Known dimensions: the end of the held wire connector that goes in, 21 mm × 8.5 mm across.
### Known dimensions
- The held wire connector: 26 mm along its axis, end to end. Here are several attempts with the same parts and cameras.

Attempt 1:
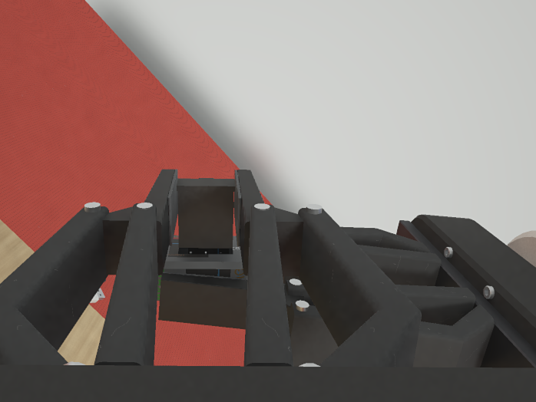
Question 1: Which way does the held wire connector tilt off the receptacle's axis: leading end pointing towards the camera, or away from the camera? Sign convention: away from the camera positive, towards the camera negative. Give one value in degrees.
0

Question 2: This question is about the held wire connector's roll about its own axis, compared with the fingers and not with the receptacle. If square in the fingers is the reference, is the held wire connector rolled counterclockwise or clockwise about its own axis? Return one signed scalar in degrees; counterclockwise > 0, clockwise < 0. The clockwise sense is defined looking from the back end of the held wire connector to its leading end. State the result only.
0

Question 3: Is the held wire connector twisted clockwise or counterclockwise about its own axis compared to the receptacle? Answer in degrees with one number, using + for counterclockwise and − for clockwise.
0
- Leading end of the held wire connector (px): [205, 244]

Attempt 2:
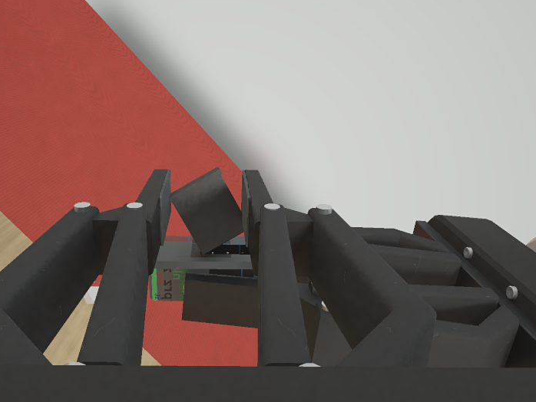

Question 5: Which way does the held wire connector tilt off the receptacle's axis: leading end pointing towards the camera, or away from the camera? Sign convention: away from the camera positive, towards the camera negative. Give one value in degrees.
-6

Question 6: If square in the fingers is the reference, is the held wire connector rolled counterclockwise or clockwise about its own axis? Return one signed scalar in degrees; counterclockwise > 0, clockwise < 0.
6

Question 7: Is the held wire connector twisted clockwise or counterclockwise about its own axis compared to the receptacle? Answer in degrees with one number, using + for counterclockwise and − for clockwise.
8
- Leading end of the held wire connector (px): [225, 239]

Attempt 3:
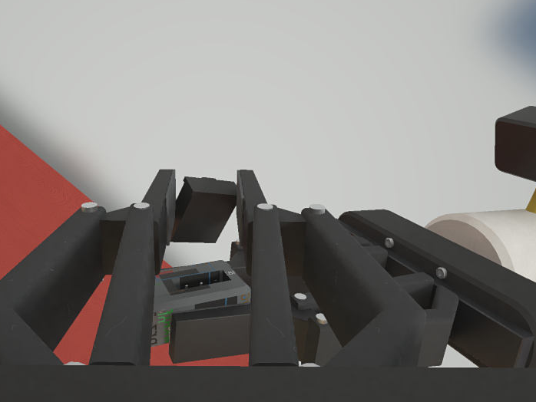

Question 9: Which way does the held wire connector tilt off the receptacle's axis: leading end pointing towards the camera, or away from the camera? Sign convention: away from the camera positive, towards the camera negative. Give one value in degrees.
15

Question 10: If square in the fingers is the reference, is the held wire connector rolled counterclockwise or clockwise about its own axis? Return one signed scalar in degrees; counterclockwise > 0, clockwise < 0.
25

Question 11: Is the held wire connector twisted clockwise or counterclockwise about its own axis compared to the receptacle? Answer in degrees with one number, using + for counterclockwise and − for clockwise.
6
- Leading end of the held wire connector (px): [189, 235]

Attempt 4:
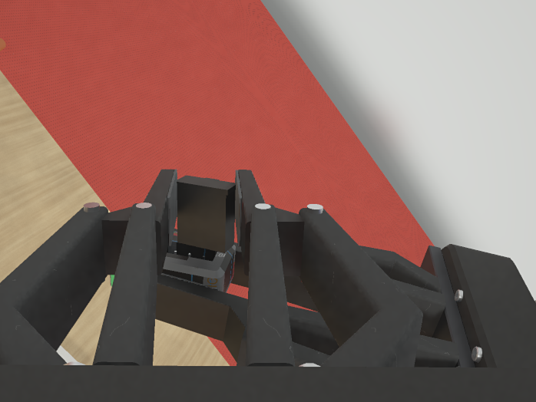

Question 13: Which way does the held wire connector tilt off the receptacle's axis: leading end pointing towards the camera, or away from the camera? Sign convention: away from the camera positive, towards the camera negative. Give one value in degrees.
-6

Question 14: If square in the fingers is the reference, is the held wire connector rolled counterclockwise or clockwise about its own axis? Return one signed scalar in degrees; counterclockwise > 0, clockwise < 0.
-26

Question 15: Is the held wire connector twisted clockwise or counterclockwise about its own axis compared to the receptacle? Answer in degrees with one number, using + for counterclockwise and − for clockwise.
-12
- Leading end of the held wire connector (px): [205, 244]

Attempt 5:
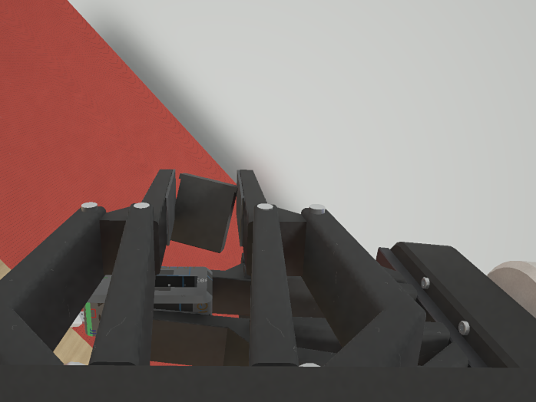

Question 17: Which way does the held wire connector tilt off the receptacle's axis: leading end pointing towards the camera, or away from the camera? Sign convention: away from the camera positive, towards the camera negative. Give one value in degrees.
-10

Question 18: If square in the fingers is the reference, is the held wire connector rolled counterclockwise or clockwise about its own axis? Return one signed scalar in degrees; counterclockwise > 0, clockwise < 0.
-11

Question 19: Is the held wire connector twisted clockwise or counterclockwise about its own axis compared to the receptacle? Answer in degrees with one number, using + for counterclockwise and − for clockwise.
-12
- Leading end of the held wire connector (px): [196, 244]

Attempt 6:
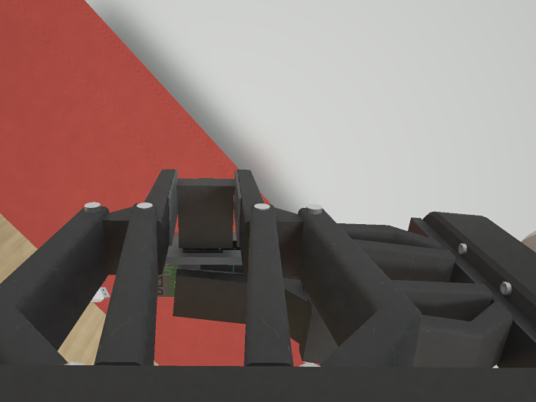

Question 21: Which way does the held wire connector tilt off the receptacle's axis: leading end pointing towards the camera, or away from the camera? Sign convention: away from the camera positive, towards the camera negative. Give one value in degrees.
0

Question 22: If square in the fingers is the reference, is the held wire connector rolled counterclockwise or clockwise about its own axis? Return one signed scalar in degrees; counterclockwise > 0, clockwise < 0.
0

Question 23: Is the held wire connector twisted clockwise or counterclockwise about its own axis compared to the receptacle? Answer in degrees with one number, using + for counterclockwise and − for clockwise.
0
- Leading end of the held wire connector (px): [205, 244]

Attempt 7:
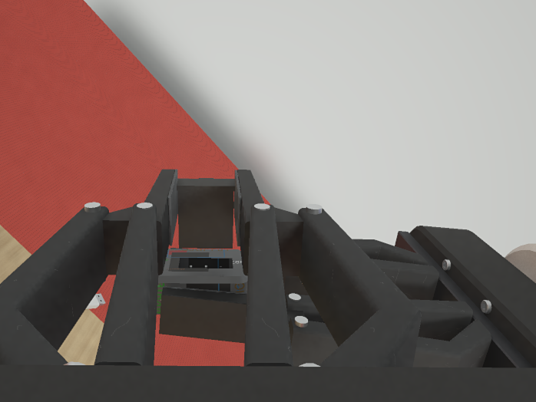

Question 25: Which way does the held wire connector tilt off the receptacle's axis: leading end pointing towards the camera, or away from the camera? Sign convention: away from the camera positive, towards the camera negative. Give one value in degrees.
0

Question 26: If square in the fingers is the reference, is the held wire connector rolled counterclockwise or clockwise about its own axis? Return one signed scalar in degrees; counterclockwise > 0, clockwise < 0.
0

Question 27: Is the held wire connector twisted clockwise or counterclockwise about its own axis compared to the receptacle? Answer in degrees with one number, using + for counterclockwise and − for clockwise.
0
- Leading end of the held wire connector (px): [205, 244]

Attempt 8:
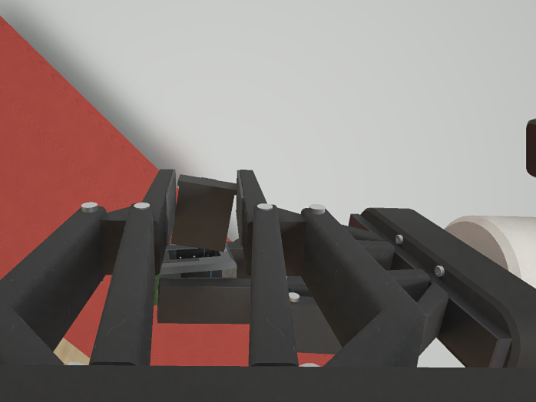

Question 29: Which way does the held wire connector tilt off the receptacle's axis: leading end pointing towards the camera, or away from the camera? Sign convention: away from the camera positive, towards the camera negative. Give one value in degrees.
-1

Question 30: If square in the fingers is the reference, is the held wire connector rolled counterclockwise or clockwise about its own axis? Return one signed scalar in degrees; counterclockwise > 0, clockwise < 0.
-2

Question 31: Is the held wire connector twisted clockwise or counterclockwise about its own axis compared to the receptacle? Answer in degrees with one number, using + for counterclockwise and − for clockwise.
-12
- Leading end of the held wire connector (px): [198, 243]
